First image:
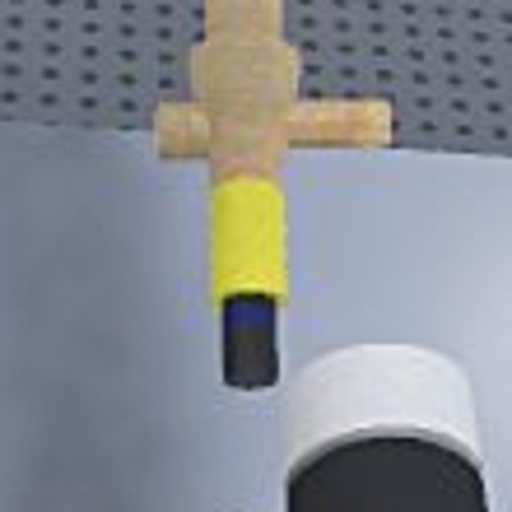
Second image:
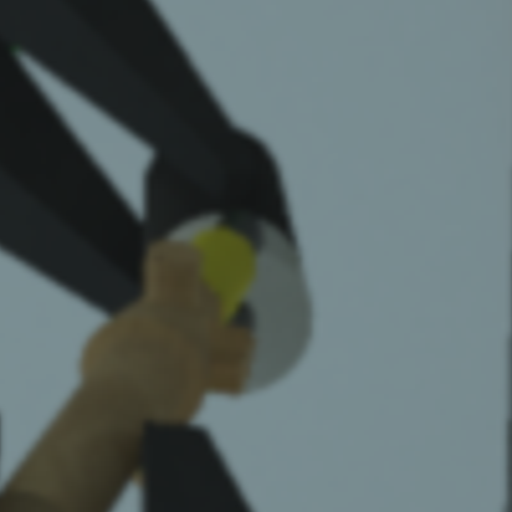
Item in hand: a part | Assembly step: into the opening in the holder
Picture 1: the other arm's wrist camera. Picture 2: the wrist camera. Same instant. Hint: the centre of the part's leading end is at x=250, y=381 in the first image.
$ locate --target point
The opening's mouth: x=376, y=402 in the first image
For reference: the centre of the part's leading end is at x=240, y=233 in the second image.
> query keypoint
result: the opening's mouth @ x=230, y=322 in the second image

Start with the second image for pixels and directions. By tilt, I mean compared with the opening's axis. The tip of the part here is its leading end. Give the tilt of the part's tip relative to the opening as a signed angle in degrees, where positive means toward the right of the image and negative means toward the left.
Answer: +18°
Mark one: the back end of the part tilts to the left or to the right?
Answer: left
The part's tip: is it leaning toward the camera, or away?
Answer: away
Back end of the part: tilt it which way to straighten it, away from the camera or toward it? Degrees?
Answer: Away from the camera, 4°
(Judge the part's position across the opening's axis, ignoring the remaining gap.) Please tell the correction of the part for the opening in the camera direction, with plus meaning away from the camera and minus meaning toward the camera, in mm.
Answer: +11 mm
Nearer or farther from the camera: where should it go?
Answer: farther
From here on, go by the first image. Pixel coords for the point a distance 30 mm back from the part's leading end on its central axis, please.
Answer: x=244, y=90
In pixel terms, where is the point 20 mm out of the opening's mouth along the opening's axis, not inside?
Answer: x=360, y=239
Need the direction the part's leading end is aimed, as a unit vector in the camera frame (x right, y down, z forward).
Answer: [0.03, 0.95, -0.30]
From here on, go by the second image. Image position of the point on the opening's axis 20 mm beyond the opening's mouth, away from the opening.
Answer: x=242, y=416
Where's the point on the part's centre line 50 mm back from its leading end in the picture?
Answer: x=75, y=473
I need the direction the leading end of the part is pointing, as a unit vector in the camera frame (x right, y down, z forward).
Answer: [0.37, -0.38, 0.85]
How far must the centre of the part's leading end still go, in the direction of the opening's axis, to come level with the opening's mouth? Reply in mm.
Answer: 3 mm
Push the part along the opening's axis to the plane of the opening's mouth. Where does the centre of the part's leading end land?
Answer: x=238, y=223
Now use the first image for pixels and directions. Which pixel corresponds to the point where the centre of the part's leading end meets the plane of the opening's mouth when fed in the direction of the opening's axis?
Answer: x=251, y=404
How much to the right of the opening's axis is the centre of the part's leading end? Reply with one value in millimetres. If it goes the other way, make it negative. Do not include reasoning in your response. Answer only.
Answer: -11
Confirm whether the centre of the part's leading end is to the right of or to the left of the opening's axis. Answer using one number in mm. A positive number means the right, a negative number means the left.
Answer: -11
